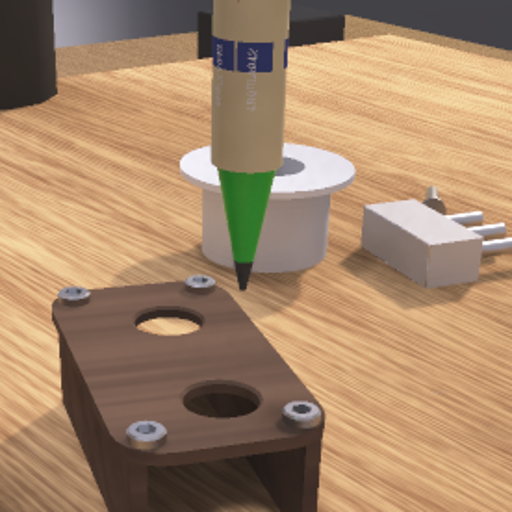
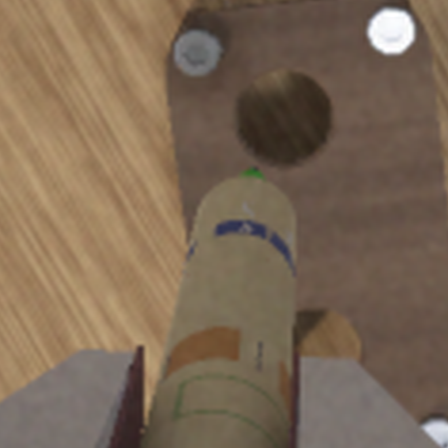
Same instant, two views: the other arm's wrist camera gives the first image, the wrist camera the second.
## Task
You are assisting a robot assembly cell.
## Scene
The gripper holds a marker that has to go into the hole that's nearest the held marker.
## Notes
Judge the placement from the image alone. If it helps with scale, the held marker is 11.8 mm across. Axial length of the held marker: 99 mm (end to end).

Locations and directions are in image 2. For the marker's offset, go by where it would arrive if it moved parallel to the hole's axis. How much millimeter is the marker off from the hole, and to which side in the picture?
3.6 mm to the left
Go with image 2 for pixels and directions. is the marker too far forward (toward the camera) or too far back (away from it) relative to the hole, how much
too far back, 2.2 mm
